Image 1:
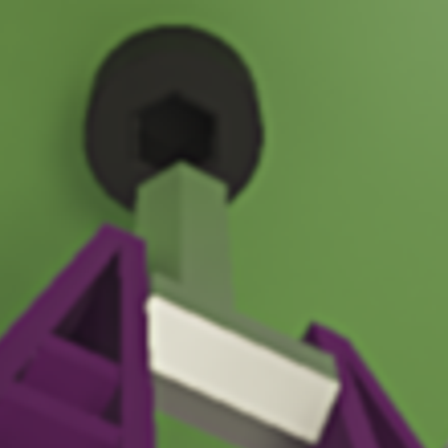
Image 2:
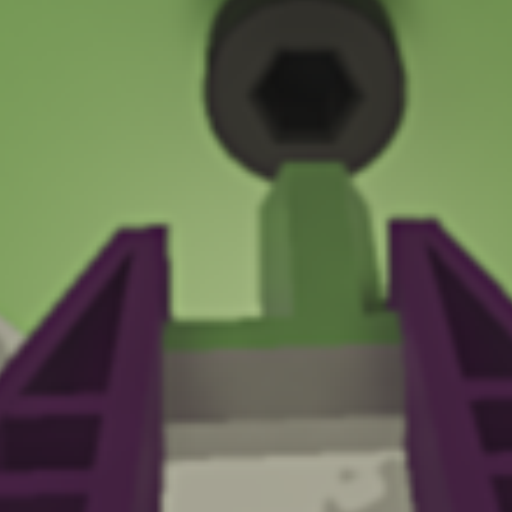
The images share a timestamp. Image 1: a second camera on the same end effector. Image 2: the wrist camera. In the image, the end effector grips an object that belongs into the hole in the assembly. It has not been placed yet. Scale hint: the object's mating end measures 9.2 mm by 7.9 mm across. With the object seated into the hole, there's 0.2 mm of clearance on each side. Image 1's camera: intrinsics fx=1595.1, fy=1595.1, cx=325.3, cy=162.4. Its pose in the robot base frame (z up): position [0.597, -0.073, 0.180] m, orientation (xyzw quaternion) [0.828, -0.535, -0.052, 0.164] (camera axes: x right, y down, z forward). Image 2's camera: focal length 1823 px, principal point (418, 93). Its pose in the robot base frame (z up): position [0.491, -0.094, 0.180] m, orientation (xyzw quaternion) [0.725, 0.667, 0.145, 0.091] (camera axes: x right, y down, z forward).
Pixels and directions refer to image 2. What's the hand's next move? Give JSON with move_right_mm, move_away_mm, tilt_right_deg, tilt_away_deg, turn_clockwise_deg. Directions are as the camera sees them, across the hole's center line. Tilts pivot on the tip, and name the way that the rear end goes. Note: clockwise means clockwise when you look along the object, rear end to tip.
{"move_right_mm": 0.3, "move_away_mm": -1.4, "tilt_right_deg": 0, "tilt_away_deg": 0, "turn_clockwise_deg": 3}
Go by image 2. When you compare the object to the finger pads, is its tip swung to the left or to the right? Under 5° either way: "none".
none
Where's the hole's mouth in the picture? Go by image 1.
(174, 139)
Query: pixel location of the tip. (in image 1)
(182, 207)
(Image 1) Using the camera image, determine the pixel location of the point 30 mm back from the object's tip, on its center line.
(183, 348)
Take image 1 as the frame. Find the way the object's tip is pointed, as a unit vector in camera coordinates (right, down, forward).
[-0.09, -0.33, 0.94]
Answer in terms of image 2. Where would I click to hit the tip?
(313, 205)
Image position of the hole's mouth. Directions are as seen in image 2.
(306, 94)
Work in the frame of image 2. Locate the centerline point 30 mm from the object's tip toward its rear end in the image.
(330, 377)
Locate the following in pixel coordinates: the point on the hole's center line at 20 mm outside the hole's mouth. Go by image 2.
(313, 172)
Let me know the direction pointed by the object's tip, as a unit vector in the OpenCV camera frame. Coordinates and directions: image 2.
[-0.09, -0.33, 0.94]
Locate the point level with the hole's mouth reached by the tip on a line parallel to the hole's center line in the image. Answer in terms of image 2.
(304, 108)
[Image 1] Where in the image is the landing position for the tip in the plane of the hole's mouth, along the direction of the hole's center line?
(181, 129)
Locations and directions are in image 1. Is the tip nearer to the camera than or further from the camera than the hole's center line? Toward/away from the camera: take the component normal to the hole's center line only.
Nearer
